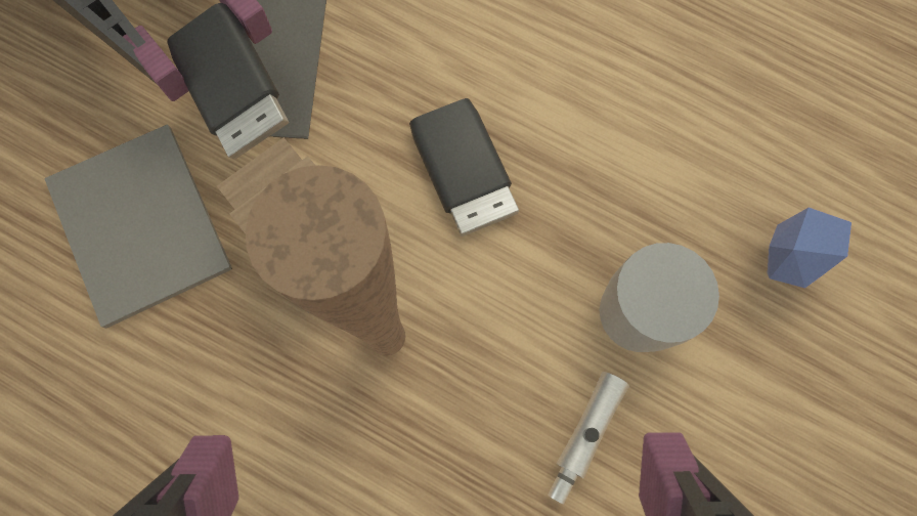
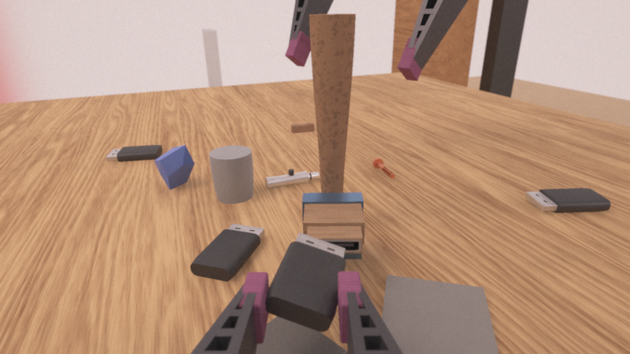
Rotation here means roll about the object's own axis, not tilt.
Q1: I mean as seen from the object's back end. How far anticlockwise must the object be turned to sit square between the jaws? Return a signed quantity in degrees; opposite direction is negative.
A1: 16
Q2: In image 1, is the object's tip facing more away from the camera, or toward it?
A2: Toward
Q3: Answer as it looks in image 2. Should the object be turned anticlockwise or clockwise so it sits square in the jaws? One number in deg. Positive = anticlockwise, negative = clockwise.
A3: 16
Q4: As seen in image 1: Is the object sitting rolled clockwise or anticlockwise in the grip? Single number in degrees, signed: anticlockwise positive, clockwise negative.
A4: 16
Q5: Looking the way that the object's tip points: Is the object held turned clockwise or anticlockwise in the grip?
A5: Clockwise
